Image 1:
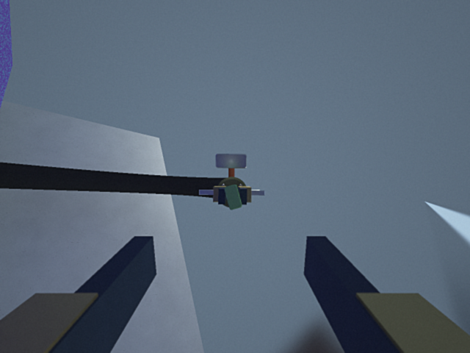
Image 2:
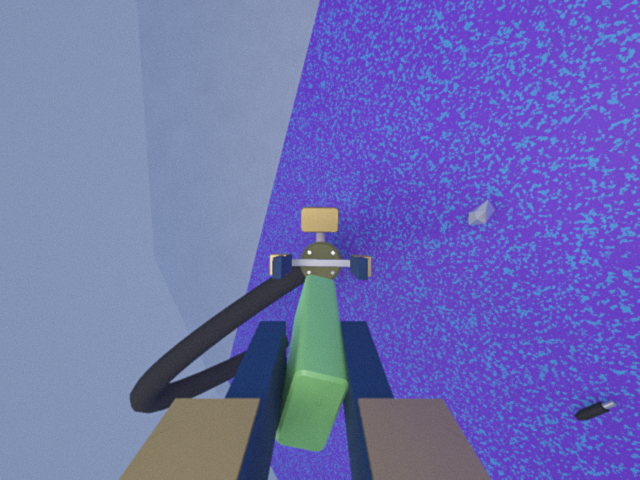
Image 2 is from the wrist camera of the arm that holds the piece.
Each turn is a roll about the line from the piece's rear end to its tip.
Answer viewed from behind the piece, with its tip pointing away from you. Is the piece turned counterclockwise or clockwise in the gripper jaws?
clockwise
